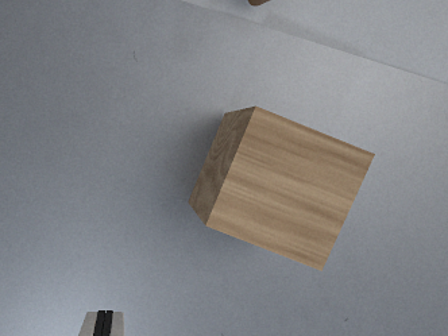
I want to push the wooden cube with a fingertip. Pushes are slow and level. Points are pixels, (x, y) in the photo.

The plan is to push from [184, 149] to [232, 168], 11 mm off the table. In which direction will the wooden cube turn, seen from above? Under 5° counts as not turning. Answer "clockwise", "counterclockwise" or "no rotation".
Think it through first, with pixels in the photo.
In the photo, it goes mostly right.
The center of mass is at [267, 181]. Projected to the push's height, it's at [255, 177].
The push's line passes through the center of mass.
Pushing right, through the center of mass, slides it with almost no turn.
Answer: no rotation
